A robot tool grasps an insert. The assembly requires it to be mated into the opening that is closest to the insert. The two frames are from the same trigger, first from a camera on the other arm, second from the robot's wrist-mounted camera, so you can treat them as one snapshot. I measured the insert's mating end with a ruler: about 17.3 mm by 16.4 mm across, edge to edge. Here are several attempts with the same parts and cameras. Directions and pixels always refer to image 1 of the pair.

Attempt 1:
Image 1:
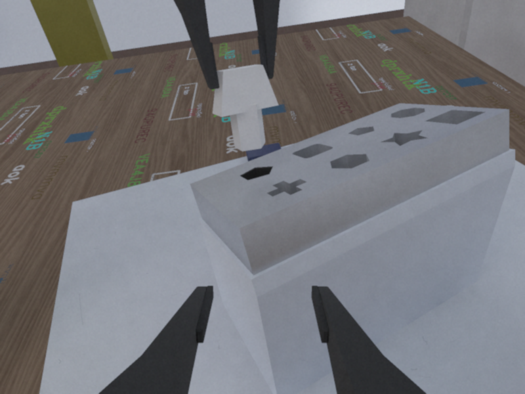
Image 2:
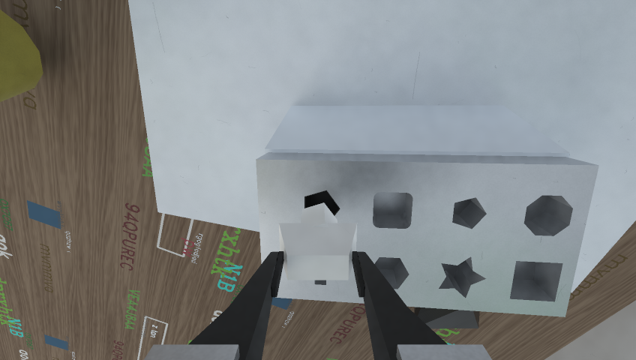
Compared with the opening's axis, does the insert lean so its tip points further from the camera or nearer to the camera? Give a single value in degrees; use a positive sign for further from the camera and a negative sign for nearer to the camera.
1
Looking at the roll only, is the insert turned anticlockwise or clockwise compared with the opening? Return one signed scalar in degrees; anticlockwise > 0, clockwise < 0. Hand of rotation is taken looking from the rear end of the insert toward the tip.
0
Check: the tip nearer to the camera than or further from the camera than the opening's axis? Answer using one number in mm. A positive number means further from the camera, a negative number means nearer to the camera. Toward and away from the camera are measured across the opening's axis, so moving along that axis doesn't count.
0.1
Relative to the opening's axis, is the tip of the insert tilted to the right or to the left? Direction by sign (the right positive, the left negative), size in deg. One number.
-7

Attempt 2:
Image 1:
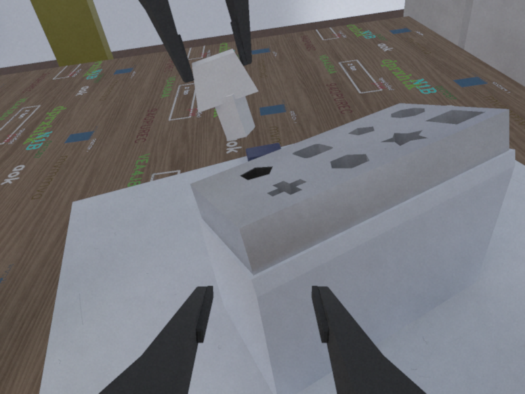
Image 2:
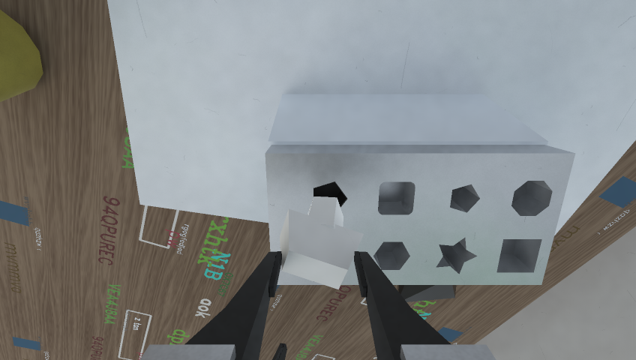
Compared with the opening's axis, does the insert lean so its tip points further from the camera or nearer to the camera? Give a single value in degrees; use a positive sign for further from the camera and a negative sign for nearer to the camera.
10
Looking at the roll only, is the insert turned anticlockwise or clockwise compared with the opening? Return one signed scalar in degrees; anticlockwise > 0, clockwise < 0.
-18
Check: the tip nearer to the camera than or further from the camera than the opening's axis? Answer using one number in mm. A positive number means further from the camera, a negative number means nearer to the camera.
2.5
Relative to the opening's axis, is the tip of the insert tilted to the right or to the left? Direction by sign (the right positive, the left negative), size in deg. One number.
4

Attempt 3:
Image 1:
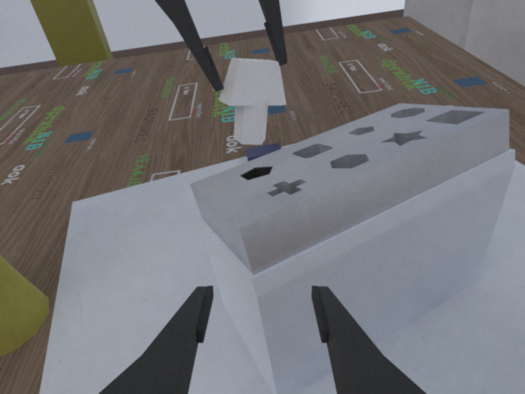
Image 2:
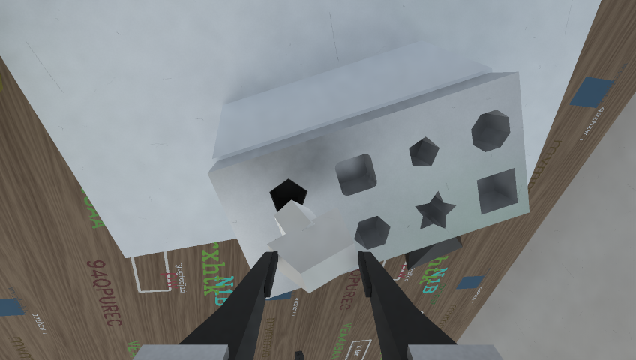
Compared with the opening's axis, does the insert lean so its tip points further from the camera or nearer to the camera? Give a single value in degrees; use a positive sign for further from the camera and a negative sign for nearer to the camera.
2
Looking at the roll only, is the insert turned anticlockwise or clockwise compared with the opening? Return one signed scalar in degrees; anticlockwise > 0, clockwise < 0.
1
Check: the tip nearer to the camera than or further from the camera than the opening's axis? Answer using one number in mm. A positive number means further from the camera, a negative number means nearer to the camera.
-2.3
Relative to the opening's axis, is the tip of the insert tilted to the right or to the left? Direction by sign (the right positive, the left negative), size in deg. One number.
-19

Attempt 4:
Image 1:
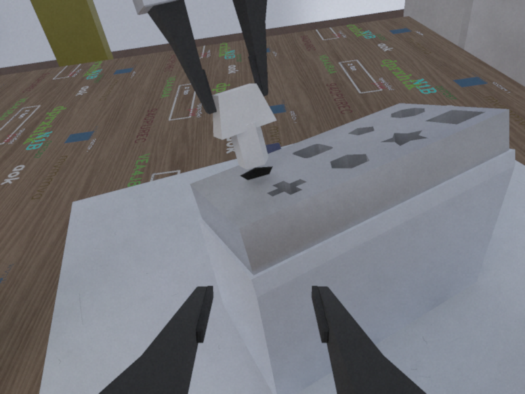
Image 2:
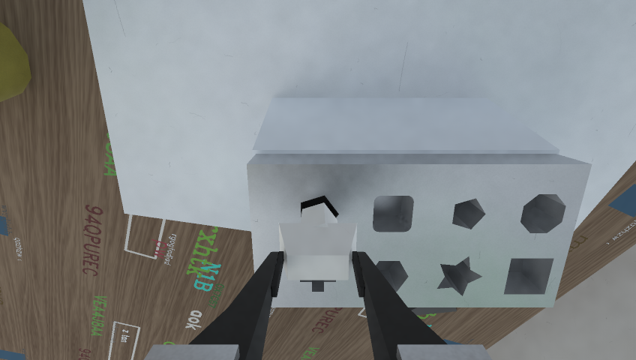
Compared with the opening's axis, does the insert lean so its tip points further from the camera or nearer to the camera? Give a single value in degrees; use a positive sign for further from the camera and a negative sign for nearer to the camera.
0
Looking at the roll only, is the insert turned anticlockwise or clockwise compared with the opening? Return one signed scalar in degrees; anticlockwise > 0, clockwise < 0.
0
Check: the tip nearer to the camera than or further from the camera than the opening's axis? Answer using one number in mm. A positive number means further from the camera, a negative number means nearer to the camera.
0.0
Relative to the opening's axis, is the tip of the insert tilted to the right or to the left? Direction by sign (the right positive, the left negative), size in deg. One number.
0

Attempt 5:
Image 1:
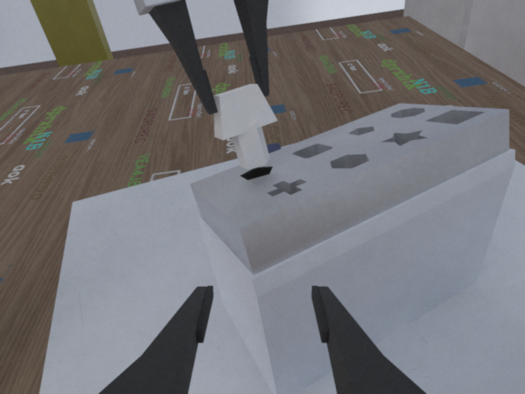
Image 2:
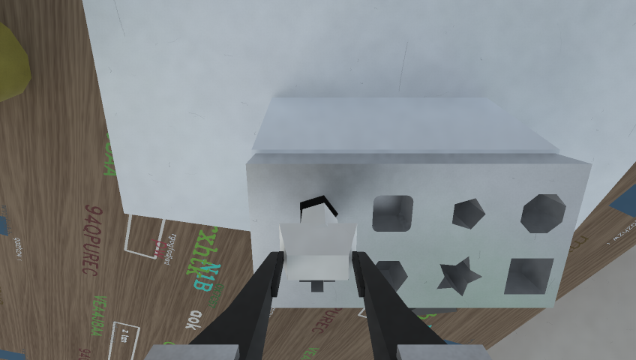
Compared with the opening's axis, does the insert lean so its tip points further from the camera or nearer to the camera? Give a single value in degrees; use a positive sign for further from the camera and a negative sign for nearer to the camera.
0
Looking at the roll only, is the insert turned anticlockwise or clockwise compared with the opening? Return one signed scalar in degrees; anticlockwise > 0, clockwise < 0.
0
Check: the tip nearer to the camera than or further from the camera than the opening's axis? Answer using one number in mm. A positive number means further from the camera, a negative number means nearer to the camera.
-0.1
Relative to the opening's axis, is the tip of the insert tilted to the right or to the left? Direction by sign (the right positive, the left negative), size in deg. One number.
0
